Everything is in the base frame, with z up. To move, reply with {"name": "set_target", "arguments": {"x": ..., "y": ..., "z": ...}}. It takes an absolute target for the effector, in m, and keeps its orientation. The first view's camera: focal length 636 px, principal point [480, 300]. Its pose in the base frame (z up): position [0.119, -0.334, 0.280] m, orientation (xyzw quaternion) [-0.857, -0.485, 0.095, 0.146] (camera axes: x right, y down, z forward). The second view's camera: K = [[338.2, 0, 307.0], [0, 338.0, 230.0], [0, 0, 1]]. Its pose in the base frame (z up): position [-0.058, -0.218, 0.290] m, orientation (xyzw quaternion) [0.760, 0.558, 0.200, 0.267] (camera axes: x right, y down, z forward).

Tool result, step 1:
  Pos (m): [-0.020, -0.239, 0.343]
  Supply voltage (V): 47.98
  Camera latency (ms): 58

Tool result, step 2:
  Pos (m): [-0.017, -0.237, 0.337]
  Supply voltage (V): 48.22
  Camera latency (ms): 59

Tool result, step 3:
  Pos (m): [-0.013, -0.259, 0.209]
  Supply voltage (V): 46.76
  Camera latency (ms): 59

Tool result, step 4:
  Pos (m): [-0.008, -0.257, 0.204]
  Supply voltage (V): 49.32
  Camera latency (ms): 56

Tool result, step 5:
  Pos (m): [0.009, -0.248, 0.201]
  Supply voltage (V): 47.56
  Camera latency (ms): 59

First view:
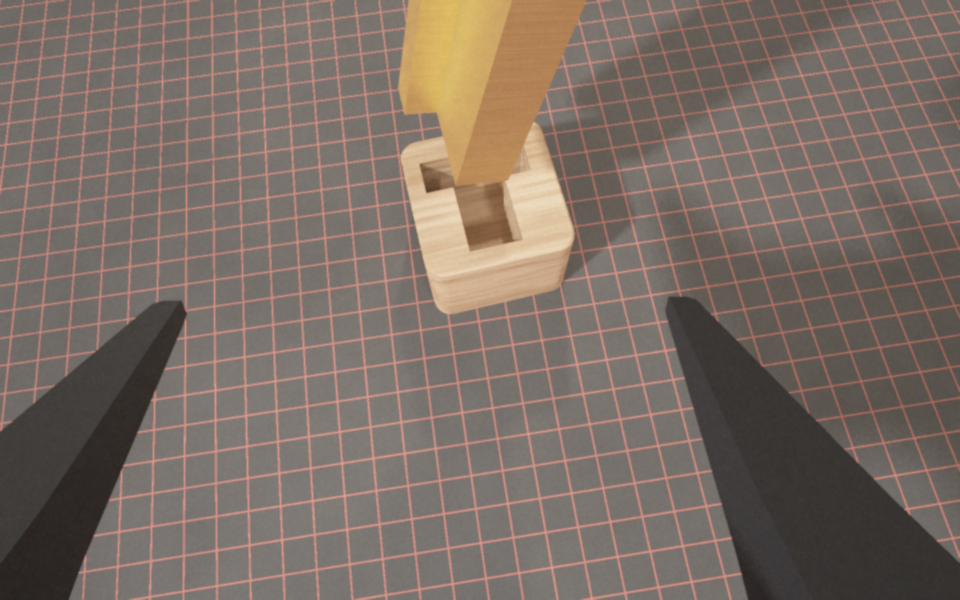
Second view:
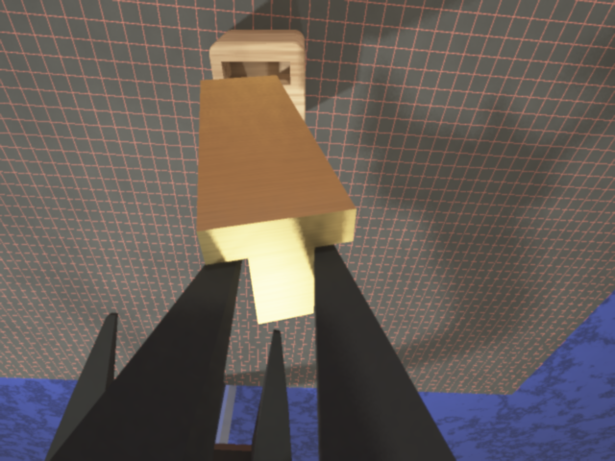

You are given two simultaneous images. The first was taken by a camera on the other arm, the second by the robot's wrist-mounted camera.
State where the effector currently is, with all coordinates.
[0.009, -0.248, 0.201]
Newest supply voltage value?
47.56 V
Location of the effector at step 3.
[-0.013, -0.259, 0.209]
